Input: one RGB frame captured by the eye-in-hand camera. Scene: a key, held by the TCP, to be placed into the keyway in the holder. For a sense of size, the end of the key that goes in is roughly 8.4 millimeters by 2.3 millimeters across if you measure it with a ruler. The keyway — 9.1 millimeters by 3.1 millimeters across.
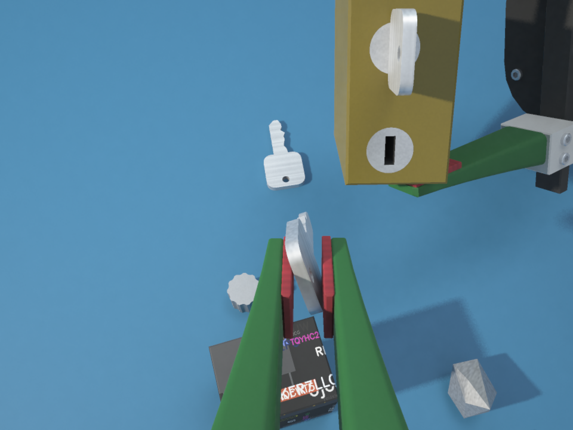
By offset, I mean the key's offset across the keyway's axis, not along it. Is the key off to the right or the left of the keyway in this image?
The left

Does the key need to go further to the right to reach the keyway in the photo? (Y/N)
Y

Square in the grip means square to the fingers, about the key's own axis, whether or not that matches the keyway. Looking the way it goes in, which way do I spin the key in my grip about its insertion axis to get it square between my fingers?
Clockwise

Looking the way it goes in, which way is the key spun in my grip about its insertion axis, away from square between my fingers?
Counterclockwise

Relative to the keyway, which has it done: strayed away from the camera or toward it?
away

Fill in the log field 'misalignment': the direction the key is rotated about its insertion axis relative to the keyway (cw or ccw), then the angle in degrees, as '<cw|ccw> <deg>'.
ccw 18

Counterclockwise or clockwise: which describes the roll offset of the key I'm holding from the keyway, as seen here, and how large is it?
Counterclockwise, 18°.
